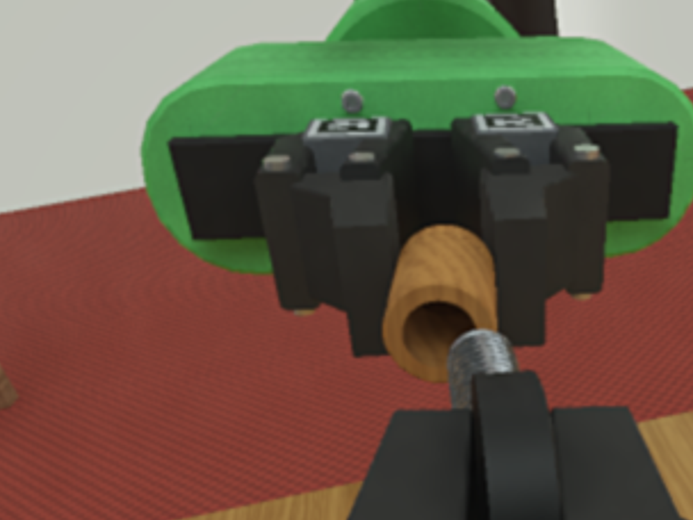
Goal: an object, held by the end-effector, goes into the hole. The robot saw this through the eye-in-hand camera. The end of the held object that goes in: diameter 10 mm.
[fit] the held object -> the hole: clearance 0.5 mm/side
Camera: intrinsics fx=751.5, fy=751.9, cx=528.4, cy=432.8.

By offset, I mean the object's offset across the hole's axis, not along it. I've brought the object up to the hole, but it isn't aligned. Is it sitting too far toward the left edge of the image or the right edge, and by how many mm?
The right edge, 6.0 mm
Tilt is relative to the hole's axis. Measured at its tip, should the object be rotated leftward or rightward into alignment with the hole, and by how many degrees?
Rightward, 5.0°
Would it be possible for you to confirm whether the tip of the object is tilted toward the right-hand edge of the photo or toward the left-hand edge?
It is tilted toward the left-hand edge.
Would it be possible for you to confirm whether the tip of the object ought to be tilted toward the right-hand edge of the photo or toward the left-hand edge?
It ought to be tilted toward the right-hand edge.
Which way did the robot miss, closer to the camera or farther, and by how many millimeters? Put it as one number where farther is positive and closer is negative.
+1.6 mm
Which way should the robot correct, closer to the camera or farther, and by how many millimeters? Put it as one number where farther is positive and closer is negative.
-1.6 mm
